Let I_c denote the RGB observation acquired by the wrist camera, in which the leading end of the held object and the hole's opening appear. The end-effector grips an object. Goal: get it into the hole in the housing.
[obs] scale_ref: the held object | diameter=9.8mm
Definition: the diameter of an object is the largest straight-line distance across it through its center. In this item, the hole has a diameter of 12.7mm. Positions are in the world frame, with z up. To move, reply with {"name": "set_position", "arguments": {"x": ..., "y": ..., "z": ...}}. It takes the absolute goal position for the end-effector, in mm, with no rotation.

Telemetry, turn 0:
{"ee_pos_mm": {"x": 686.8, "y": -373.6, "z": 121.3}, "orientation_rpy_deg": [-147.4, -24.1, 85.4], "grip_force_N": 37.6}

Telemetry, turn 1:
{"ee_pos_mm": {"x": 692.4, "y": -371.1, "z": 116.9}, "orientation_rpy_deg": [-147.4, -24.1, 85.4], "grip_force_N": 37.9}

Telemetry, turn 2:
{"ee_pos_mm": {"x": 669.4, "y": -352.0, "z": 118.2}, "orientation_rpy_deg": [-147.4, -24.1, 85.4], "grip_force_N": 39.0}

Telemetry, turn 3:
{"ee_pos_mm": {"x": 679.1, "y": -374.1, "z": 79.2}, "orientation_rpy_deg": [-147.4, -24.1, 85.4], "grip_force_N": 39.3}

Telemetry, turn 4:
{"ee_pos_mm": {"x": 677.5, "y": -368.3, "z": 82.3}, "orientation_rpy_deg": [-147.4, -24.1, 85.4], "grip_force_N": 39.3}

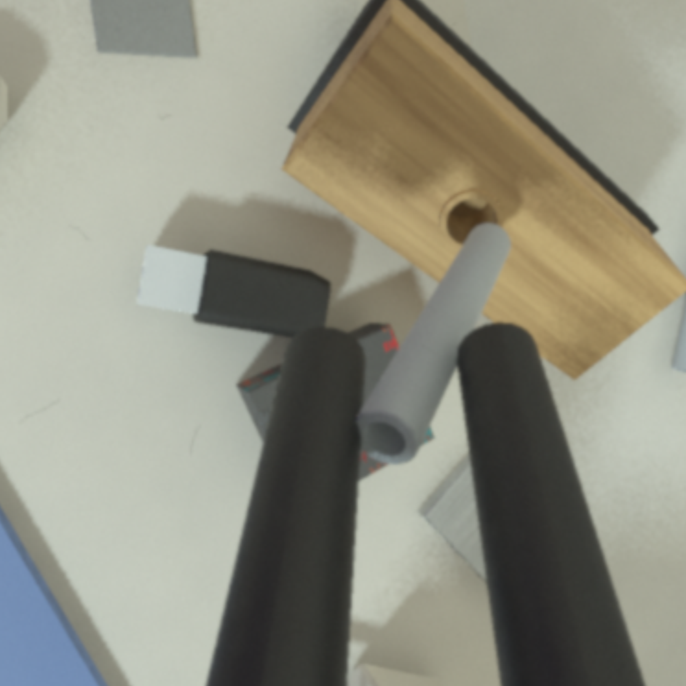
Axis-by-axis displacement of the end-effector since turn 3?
{"x": -1.6, "y": 5.8, "z": 3.1}
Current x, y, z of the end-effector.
{"x": 677.5, "y": -368.3, "z": 82.3}
